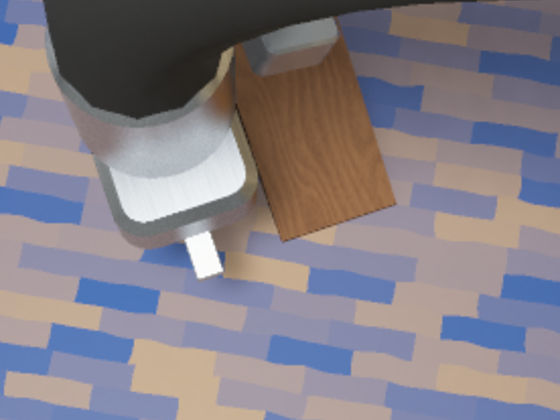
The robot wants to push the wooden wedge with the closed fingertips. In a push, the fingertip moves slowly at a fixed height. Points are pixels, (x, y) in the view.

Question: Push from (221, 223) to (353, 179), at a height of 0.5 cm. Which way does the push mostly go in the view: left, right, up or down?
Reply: right

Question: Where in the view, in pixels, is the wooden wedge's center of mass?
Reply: (299, 106)

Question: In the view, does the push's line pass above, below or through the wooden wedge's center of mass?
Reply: Below it

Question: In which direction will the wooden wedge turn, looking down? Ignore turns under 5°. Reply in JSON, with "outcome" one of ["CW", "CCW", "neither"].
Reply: {"outcome": "CCW"}
